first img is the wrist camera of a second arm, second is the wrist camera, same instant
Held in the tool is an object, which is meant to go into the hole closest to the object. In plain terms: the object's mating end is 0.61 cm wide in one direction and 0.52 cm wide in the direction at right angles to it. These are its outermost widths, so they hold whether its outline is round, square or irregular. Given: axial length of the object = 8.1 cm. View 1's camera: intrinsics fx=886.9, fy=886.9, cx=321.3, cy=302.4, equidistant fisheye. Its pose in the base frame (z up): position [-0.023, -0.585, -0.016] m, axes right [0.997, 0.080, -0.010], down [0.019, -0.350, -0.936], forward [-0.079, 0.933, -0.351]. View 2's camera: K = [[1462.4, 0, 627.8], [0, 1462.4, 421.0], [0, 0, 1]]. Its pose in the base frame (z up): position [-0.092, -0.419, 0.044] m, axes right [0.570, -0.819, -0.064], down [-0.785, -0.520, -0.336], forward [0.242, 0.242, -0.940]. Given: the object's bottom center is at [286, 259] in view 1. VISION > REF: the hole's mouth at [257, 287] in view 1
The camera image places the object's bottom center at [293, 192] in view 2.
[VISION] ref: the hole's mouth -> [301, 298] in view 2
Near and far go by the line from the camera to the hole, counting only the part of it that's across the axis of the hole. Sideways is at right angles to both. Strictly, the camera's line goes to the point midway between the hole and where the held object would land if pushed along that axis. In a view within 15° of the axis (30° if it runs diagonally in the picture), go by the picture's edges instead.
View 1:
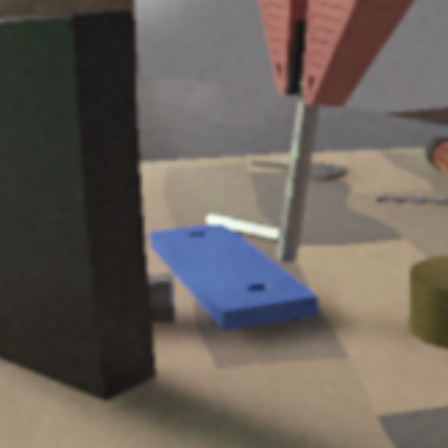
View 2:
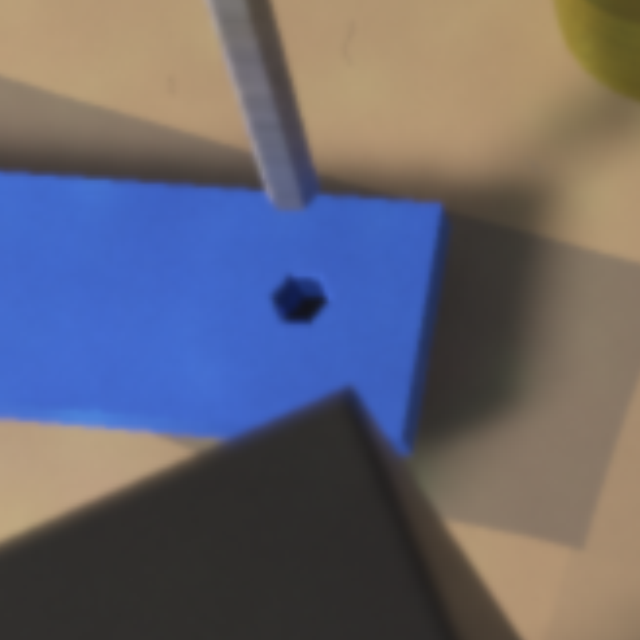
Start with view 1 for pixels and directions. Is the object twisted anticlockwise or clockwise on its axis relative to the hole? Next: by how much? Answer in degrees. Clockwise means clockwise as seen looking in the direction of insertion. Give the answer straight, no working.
6° anticlockwise

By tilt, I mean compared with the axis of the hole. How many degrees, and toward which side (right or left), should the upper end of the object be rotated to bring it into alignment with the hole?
9° to the left

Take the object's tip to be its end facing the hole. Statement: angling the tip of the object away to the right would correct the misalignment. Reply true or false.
true

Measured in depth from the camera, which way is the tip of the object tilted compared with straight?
Away from the camera

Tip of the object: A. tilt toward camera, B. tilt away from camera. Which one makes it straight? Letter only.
A

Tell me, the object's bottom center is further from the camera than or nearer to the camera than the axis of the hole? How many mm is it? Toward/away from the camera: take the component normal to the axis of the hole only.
4 mm further

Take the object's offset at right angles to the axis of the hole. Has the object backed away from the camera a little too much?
Yes
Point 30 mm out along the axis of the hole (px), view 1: [254, 187]
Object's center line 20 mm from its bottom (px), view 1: [295, 194]
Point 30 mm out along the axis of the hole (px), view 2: [212, 164]
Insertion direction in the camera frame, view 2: [0.06, 0.34, 0.94]
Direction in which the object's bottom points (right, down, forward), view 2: [-0.03, 0.45, 0.89]
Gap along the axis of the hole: 7 mm
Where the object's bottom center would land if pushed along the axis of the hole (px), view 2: [311, 222]
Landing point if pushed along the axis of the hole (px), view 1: [287, 282]

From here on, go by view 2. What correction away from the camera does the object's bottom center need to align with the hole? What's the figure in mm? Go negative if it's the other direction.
-8
